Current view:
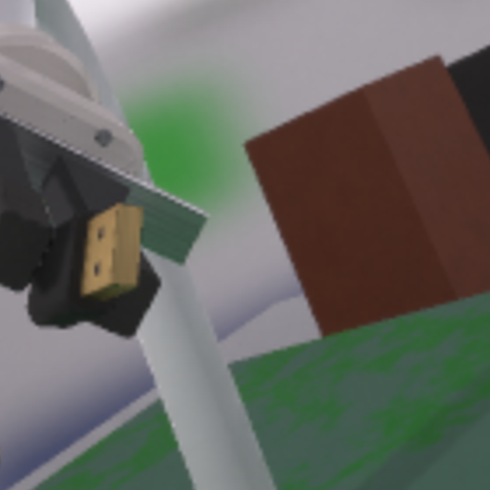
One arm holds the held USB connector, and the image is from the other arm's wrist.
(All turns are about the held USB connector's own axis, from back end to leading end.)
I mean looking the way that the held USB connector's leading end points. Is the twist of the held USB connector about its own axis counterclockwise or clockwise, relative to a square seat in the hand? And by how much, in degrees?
clockwise, 16.2 deg
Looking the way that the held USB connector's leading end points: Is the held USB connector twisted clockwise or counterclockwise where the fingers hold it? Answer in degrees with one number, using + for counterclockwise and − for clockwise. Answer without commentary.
-16.2
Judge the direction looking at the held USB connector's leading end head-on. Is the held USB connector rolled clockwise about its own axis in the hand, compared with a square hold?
no
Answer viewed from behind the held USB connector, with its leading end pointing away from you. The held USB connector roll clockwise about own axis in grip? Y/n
yes
